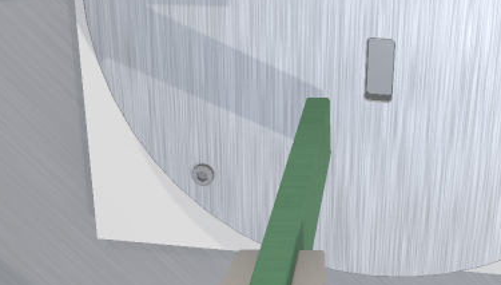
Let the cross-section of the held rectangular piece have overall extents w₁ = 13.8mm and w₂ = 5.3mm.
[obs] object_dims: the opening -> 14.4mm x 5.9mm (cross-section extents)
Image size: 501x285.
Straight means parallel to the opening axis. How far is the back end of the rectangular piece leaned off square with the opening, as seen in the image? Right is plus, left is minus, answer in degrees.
3°
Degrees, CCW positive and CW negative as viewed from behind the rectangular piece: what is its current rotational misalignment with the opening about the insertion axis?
3°
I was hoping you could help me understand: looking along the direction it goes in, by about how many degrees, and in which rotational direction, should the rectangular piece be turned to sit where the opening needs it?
3° clockwise
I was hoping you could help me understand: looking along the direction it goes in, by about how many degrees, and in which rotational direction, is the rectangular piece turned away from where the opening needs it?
3° counterclockwise
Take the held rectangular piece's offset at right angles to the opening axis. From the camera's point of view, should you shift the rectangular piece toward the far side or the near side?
The near side
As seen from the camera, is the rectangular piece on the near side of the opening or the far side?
far
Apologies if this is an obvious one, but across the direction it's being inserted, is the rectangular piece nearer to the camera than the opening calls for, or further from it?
further
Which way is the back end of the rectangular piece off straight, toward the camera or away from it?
Toward the camera, by 4°.
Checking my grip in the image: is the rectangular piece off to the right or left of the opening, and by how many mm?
Left, 8.9 mm
